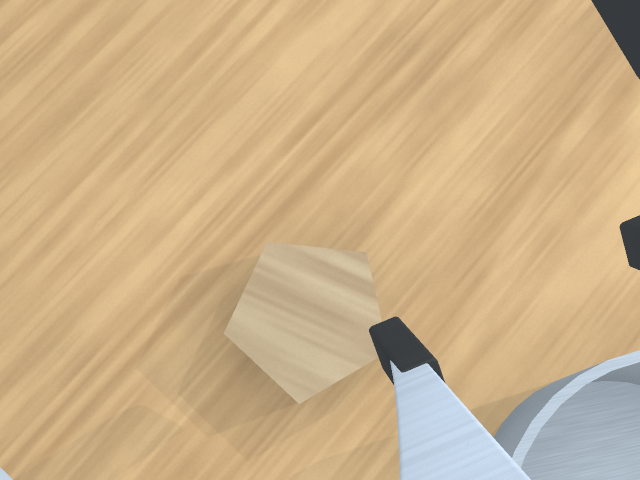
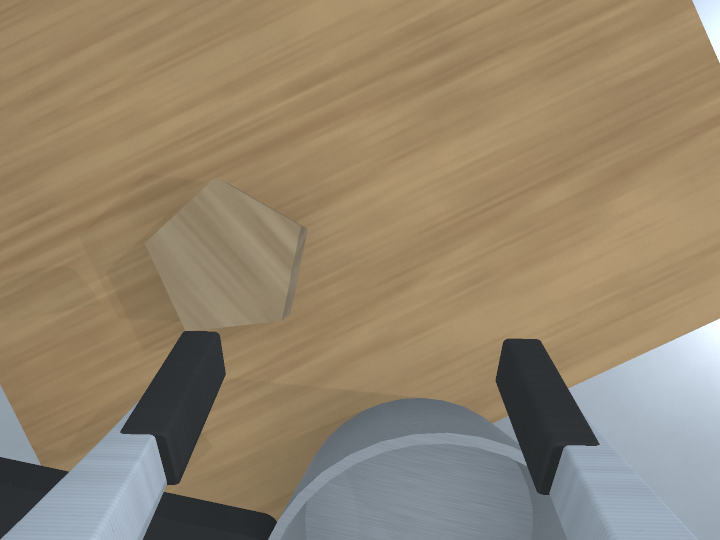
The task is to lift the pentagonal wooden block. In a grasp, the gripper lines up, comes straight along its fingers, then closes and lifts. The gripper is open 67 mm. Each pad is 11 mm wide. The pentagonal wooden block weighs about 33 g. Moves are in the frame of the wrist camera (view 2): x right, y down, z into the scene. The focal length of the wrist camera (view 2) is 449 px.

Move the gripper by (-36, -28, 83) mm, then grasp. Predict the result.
A finger hits the pentagonal wooden block on the way in.
